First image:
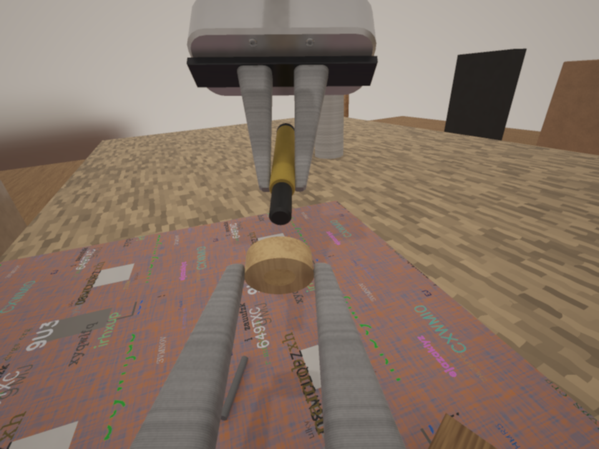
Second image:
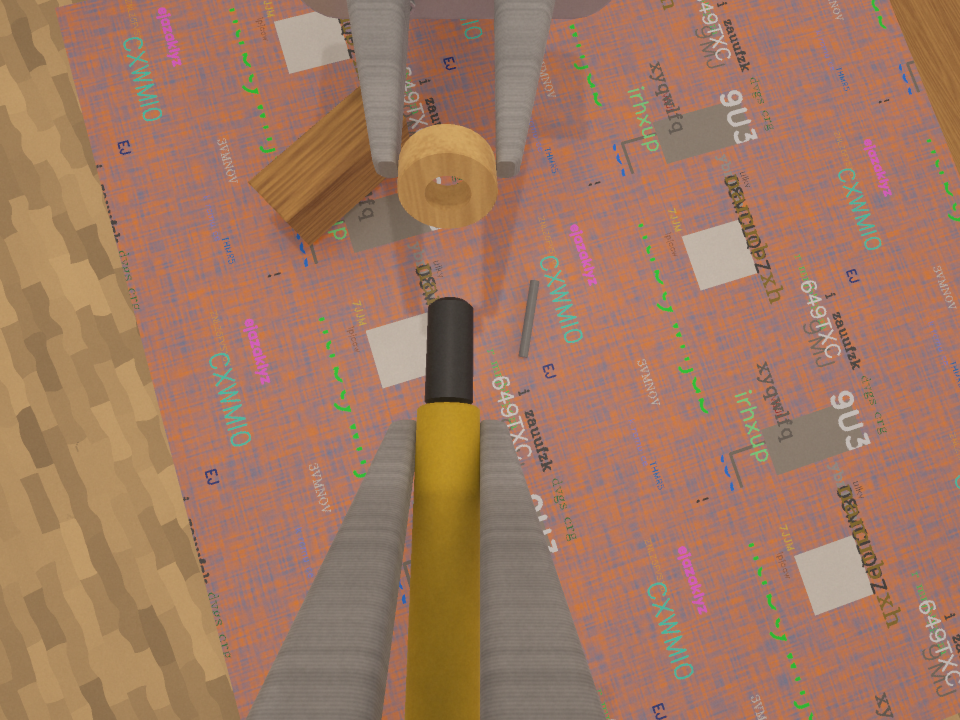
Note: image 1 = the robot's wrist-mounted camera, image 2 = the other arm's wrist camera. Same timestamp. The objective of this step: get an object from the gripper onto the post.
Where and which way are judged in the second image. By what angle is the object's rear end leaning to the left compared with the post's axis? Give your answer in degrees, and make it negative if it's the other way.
2
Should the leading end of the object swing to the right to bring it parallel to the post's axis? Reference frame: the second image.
no
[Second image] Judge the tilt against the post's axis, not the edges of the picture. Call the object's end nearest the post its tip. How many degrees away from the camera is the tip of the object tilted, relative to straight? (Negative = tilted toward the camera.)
-9°
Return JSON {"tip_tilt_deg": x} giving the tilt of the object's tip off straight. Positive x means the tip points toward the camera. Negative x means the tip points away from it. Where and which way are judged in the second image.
{"tip_tilt_deg": 9}
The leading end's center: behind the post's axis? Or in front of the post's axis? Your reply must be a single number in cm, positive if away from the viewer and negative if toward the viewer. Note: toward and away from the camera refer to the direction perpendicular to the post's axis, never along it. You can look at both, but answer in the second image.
-0.35
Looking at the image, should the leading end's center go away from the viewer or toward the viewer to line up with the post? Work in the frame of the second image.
away
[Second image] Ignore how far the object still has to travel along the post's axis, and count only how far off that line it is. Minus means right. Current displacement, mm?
1.3 mm
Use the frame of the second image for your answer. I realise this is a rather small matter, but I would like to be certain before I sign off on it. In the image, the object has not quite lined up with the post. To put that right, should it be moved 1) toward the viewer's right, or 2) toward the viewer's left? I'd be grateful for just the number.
1
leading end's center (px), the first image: (279, 256)
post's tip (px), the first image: (280, 218)
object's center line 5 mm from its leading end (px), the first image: (279, 267)
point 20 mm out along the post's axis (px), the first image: (278, 246)
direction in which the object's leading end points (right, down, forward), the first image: [-0.06, -0.75, 0.66]
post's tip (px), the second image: (450, 304)
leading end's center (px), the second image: (448, 194)
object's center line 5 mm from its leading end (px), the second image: (447, 180)
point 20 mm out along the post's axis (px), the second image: (452, 233)
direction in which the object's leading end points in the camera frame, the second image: [0.05, 0.90, -0.43]
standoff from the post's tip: 2.91 cm
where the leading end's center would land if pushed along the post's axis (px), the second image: (445, 298)
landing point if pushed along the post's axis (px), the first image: (281, 212)
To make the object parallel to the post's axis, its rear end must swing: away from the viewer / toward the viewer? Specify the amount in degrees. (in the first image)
9° toward
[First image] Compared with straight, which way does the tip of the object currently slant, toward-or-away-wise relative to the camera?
Toward the camera
